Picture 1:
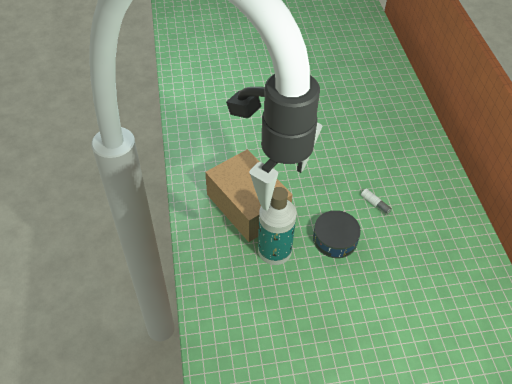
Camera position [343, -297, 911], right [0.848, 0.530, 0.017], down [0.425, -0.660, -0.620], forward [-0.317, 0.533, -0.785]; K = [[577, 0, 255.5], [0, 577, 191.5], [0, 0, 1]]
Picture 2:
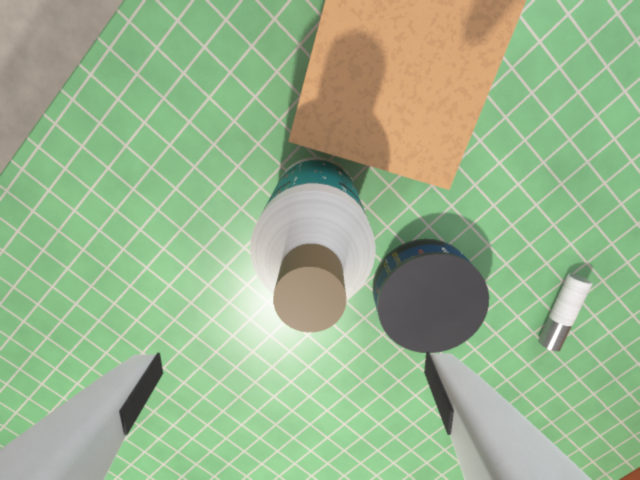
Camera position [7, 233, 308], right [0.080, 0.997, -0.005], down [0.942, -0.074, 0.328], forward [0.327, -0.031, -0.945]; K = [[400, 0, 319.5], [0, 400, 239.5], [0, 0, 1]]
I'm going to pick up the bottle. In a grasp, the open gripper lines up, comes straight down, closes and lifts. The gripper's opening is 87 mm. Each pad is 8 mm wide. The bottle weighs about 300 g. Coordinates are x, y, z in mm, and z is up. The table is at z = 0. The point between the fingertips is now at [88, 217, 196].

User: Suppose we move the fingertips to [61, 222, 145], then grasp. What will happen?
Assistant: It slips out as the fingers close.

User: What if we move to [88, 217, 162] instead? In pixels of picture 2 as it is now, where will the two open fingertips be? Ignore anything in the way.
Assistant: [193, 311] and [404, 311]

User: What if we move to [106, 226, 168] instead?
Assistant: [218, 355] and [429, 355]

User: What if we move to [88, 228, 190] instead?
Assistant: [201, 348] and [453, 348]
